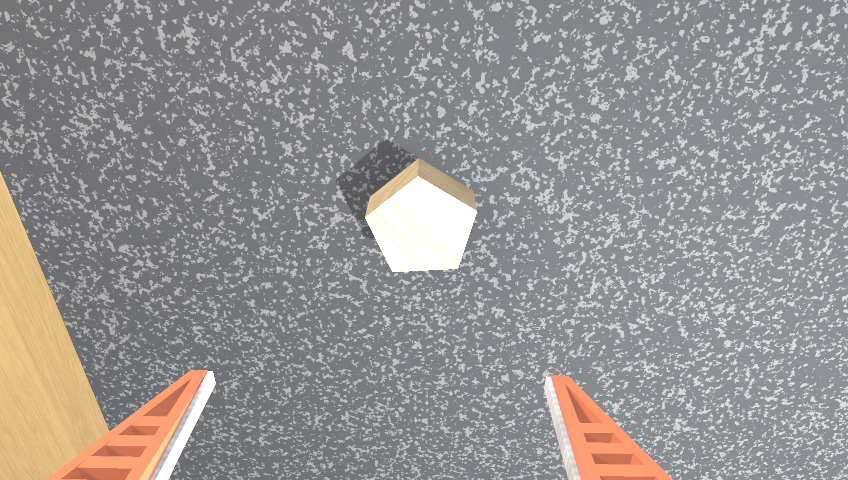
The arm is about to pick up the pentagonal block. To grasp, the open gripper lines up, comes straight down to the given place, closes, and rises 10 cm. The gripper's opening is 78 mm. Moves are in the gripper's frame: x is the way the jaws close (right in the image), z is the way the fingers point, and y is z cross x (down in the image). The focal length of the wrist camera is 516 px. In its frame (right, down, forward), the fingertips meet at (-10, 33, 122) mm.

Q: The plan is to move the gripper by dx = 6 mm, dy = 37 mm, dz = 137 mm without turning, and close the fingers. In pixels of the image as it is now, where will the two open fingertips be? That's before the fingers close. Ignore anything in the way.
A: (338, 237) and (493, 239)

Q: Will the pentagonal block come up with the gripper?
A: Yes.

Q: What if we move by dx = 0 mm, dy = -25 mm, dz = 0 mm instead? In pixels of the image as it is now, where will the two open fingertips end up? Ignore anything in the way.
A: (193, 287) and (559, 293)

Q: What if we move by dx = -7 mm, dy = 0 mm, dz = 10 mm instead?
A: (199, 348) and (507, 353)

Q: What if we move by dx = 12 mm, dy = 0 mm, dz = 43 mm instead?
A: (304, 278) and (556, 282)

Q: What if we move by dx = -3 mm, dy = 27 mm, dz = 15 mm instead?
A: (240, 411) and (513, 415)
